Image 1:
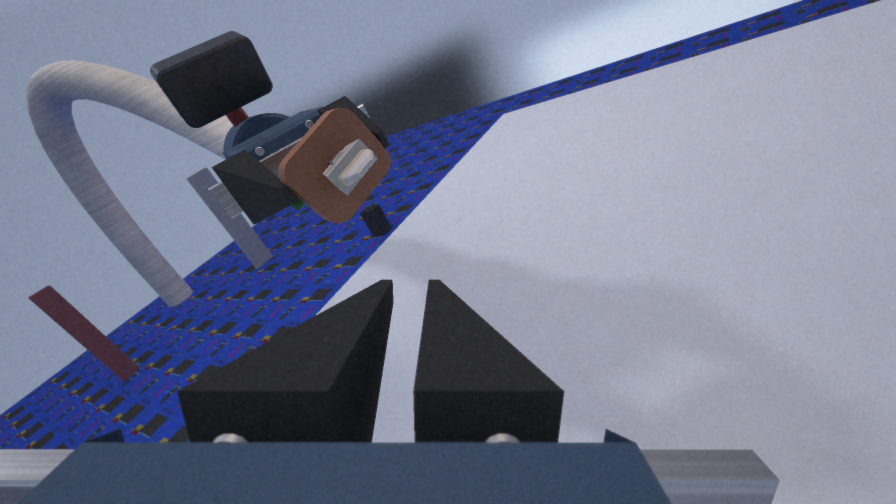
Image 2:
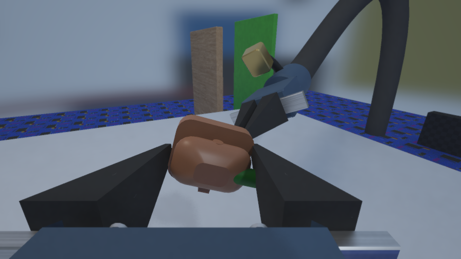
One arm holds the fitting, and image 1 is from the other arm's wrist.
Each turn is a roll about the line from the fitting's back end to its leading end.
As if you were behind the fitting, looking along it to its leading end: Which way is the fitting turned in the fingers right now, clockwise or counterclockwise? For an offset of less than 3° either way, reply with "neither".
clockwise
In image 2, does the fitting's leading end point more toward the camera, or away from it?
away
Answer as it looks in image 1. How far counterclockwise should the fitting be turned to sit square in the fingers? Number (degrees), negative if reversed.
-17
